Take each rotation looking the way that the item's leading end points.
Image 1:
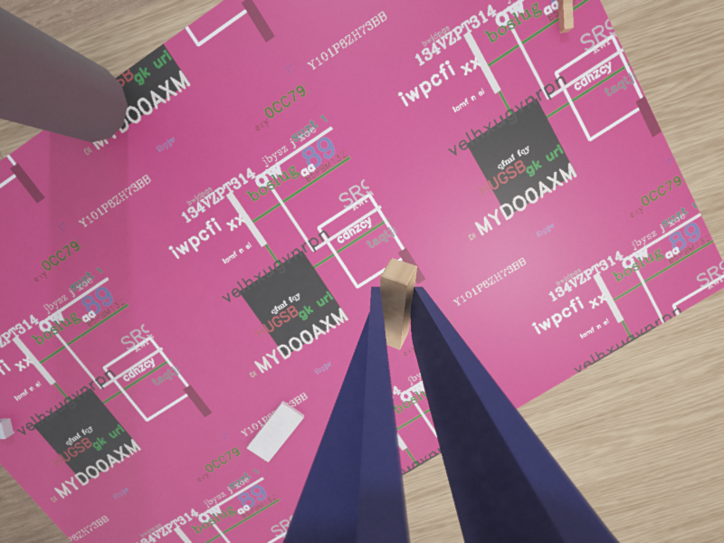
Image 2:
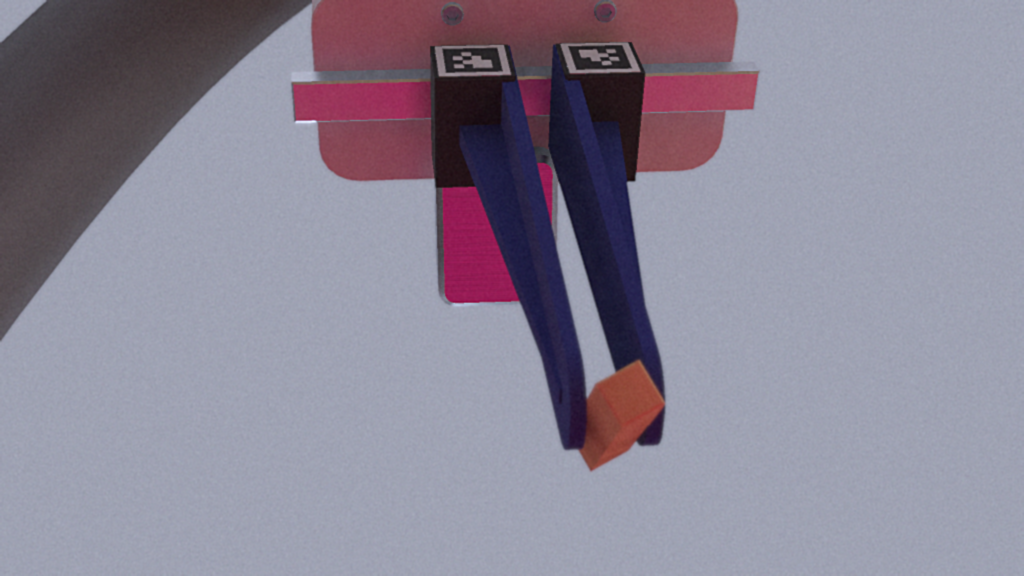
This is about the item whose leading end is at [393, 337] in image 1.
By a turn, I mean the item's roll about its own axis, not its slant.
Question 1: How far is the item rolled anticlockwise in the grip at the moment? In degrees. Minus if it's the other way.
-25

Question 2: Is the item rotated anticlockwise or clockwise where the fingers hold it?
Clockwise
